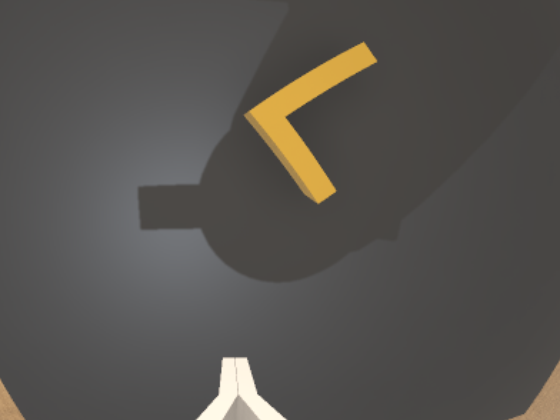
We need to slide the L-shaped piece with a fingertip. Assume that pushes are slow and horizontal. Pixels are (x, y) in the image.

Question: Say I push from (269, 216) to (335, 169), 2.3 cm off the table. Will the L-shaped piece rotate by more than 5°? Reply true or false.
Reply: true
